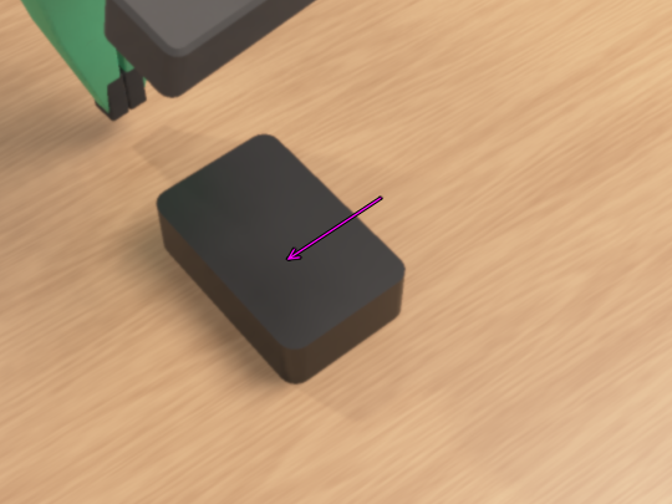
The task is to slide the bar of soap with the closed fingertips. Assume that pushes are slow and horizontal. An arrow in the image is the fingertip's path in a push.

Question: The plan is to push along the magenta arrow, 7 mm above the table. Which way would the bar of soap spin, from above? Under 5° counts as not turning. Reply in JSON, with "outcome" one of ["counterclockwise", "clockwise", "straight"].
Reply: {"outcome": "straight"}
